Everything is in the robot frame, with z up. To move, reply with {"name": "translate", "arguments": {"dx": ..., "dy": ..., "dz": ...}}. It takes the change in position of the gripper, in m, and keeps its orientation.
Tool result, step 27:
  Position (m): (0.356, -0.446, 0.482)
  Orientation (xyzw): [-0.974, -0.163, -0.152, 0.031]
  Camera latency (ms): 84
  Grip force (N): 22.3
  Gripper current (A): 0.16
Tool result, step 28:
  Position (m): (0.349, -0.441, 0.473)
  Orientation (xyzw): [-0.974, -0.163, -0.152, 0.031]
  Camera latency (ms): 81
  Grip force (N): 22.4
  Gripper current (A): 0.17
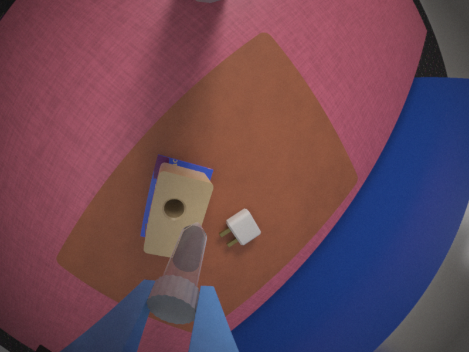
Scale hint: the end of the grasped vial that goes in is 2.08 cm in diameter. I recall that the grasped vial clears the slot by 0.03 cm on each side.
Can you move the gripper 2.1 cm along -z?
{"name": "translate", "arguments": {"dx": 0.000, "dy": 0.000, "dz": -0.021}}

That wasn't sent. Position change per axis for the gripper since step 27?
(-0.007, 0.005, -0.009)

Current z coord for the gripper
0.473
